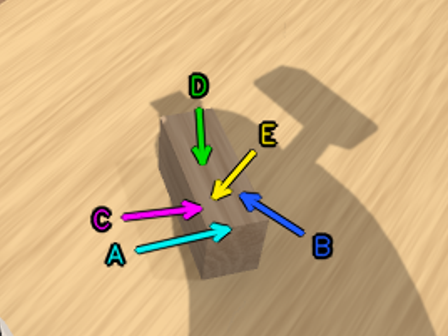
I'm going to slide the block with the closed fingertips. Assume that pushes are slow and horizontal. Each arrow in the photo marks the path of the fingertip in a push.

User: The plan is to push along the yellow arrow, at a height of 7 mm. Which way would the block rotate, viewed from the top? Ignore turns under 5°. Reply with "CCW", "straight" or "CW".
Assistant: CCW
